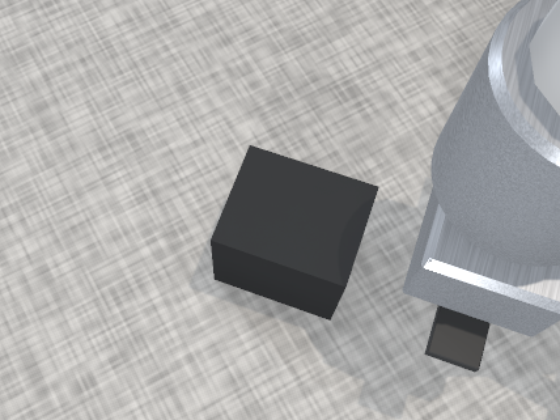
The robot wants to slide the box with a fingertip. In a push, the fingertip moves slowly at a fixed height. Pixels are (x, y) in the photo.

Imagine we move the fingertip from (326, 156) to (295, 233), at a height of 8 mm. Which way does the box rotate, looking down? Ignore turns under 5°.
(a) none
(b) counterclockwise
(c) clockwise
a
